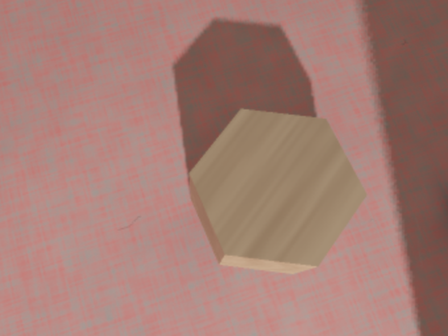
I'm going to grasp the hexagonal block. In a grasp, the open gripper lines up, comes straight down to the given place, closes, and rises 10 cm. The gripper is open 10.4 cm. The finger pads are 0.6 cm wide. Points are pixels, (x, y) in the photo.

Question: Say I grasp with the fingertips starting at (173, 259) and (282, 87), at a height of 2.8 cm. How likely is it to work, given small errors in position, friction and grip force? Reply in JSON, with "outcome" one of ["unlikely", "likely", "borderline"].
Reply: {"outcome": "borderline"}
